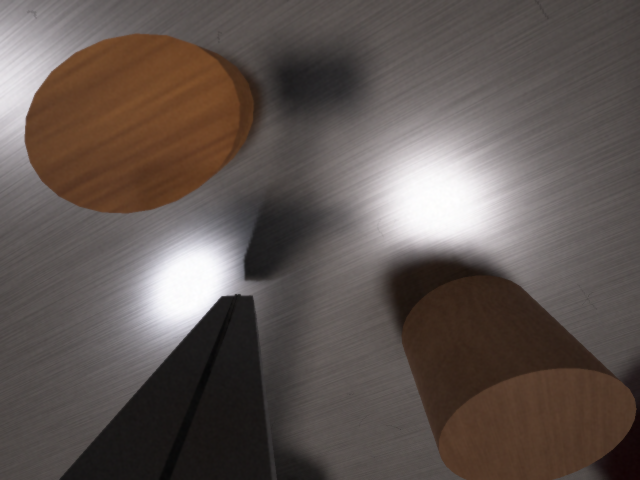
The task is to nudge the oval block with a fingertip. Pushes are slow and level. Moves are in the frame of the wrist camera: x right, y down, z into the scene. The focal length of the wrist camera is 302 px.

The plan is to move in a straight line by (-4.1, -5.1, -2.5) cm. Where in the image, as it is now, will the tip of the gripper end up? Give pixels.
(86, 156)

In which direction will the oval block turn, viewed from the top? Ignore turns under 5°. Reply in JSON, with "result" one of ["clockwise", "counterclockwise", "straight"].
{"result": "clockwise"}

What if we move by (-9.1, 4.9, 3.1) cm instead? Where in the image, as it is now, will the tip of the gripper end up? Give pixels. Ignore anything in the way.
(73, 388)
